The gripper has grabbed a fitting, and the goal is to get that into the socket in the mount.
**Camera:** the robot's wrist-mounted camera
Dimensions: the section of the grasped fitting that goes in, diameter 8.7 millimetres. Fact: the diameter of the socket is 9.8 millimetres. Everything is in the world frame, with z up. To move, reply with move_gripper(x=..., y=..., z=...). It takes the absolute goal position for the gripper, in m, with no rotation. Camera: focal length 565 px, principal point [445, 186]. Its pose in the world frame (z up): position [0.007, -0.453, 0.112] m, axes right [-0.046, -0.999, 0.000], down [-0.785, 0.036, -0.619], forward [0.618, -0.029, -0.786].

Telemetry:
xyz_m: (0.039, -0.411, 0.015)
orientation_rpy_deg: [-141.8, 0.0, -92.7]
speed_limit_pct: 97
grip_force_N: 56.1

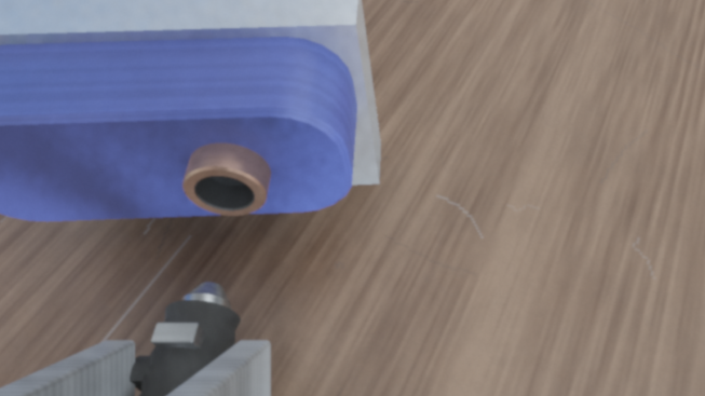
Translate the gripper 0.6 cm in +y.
move_gripper(x=0.039, y=-0.405, z=0.015)
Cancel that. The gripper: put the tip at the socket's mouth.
move_gripper(x=0.050, y=-0.416, z=0.029)
